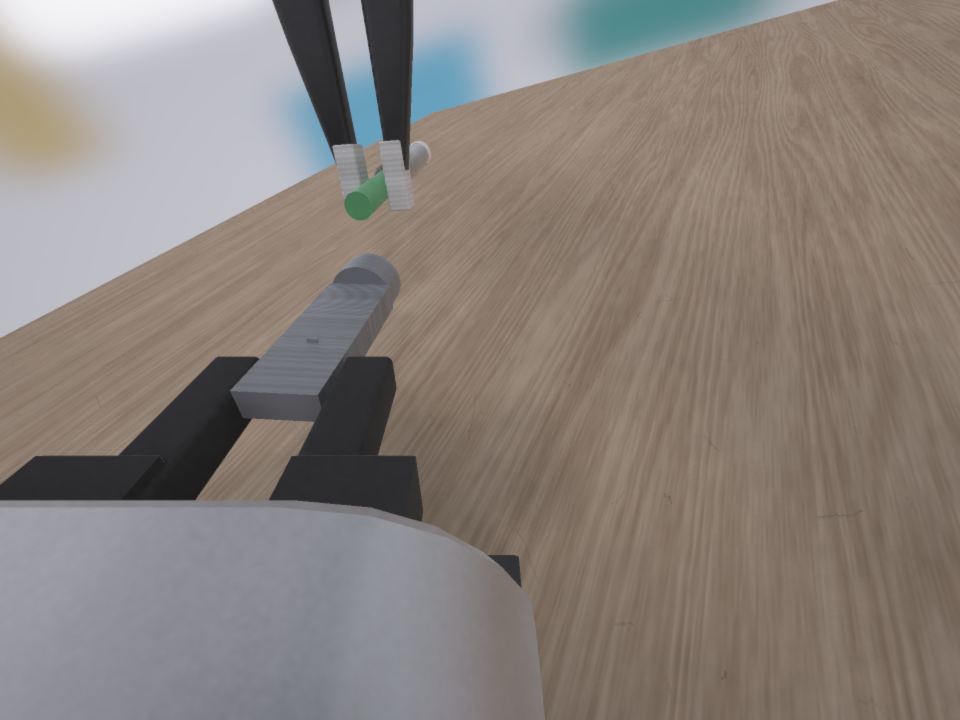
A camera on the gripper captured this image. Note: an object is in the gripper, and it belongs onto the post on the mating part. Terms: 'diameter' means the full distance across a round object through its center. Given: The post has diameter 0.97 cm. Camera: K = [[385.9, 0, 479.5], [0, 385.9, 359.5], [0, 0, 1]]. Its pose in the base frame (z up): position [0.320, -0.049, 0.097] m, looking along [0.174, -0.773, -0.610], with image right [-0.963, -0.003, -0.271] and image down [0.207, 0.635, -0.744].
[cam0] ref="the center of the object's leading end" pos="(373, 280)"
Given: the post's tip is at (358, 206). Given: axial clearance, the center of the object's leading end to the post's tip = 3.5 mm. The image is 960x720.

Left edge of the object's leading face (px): (346, 279)
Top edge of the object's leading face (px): (368, 253)
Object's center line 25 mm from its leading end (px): (350, 311)
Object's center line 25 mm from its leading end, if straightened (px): (354, 311)
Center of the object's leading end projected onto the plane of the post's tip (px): (375, 276)
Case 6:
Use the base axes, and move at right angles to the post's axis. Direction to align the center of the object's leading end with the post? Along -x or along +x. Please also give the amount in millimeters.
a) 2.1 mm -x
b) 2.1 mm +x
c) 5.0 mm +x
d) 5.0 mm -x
d
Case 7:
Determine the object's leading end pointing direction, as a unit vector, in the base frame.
[-0.05, -0.99, -0.09]
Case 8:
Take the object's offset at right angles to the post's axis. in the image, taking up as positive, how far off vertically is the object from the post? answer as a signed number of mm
-26.0 mm
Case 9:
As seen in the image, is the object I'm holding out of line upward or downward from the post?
downward
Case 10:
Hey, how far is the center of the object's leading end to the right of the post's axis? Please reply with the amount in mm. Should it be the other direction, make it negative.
+2.1
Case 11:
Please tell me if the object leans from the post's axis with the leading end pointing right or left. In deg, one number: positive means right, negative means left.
+2.7
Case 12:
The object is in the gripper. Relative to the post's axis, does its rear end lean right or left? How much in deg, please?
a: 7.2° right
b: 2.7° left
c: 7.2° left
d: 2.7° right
b
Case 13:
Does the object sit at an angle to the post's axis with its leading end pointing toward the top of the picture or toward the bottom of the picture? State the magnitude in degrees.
0.2° up
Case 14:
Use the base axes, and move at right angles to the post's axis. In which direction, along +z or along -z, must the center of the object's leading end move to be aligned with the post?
+z
